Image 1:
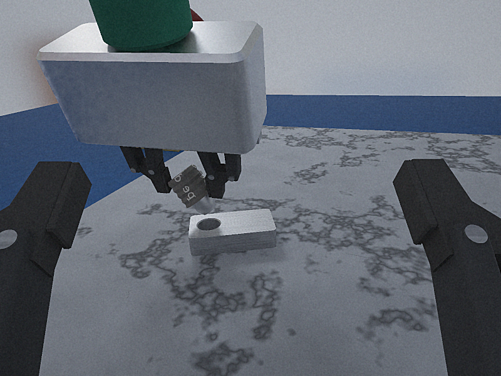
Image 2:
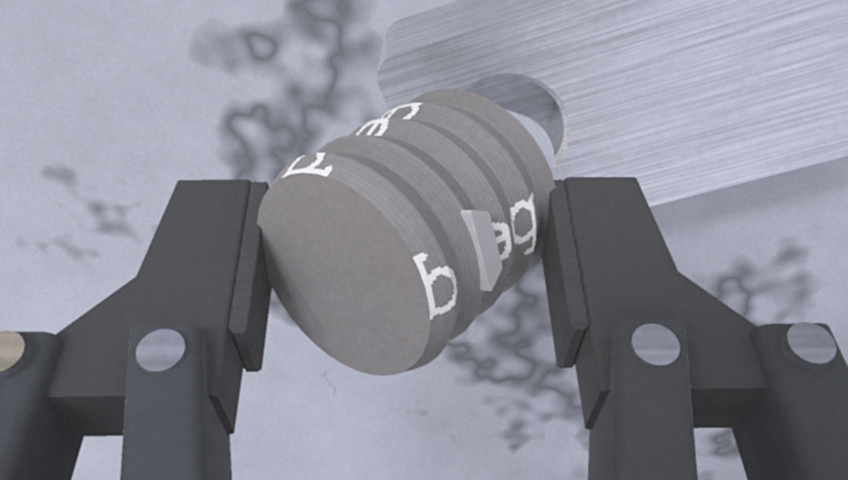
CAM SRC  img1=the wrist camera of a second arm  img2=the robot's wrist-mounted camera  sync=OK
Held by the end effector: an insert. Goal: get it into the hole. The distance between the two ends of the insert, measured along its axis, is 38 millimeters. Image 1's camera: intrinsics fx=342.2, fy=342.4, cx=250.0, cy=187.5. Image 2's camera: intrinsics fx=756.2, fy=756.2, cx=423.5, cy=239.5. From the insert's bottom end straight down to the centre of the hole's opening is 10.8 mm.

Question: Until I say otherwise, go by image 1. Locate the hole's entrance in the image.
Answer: (208, 223)

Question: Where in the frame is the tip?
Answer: (209, 210)

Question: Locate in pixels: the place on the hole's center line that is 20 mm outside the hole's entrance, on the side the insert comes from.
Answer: (206, 201)

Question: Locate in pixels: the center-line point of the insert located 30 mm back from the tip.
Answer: (186, 181)

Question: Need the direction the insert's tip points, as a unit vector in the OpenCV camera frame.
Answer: [0.59, 0.79, 0.18]

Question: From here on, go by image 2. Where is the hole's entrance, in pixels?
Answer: (504, 135)

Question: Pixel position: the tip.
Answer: (518, 152)

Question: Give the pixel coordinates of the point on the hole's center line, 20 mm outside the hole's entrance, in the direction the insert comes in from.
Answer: (513, 203)

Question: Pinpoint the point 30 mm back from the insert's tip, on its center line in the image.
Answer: (384, 246)

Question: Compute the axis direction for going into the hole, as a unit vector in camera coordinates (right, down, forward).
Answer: [0.03, -0.57, 0.82]

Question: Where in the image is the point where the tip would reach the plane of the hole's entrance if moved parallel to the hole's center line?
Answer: (512, 118)

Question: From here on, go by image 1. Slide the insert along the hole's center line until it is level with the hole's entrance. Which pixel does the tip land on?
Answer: (211, 222)

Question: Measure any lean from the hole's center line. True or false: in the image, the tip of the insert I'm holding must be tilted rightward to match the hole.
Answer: False

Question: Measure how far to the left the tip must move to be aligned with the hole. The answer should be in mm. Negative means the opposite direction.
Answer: 2.1

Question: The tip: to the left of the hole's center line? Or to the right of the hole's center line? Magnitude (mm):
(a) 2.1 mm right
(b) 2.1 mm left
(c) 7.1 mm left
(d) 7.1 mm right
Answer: a

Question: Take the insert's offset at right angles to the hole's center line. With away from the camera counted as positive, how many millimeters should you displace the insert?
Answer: -2.2 mm

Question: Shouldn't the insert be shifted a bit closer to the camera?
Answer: Yes

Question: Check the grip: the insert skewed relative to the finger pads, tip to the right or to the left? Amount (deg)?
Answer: Right, 37 deg

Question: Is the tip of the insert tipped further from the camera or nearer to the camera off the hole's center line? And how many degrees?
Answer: Nearer, 16 deg
